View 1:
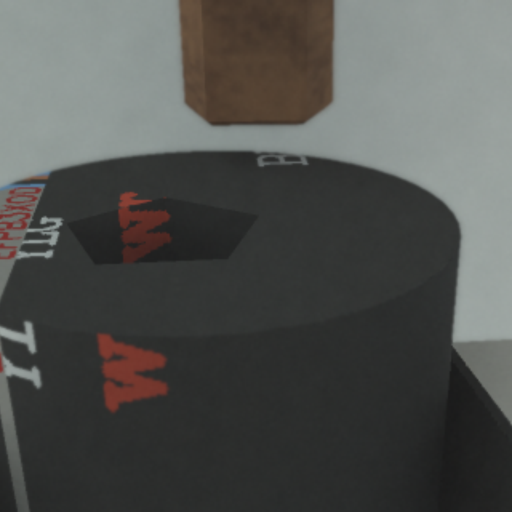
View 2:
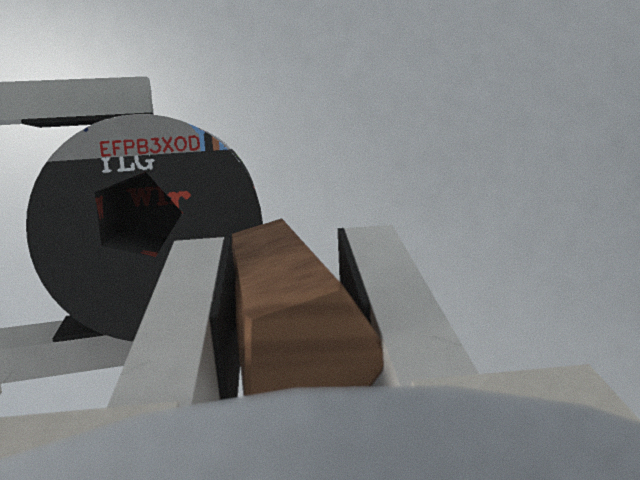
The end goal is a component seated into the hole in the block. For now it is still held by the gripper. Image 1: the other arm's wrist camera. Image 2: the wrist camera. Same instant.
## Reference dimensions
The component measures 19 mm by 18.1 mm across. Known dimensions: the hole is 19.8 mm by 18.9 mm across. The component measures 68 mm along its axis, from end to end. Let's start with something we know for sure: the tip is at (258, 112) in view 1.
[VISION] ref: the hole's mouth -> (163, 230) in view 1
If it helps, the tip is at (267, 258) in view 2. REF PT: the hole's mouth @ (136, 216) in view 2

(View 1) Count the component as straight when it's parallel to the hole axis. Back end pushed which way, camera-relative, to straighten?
Toward the camera.

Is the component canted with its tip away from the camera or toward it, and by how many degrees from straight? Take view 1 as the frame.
Tip toward the camera, 2°

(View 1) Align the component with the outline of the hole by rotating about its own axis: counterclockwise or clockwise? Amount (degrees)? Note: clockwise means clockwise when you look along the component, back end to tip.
Counterclockwise, 5 deg

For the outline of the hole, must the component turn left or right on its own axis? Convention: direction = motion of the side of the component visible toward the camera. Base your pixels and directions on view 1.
Right

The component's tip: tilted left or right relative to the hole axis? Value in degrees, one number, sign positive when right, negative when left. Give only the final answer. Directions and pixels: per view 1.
0

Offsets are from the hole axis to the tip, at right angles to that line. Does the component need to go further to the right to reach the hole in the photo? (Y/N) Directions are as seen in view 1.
N

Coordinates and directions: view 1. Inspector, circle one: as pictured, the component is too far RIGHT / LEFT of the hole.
Right

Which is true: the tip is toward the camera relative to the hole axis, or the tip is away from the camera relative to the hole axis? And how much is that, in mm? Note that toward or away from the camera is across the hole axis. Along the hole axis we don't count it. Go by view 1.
Away, 29.1 mm

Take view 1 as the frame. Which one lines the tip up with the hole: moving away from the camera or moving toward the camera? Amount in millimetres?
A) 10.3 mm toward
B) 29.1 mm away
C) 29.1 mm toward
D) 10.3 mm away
C

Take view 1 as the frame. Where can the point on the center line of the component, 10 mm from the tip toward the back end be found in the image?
(256, 28)

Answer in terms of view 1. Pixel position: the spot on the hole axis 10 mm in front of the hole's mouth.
(155, 130)

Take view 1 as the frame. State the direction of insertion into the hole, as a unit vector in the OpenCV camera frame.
[0.01, 0.87, 0.49]

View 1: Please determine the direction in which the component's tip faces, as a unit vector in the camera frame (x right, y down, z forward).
[0.01, 0.89, 0.46]

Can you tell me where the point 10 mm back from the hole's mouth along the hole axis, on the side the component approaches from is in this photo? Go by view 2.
(128, 221)

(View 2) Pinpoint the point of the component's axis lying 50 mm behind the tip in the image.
(294, 319)

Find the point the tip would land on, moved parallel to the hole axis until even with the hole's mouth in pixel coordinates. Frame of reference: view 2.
(266, 255)

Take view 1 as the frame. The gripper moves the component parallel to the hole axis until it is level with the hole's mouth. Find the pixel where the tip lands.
(259, 147)

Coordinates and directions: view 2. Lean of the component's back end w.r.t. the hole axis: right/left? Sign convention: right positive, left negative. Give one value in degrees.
2

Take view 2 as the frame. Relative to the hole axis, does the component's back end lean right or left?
Right
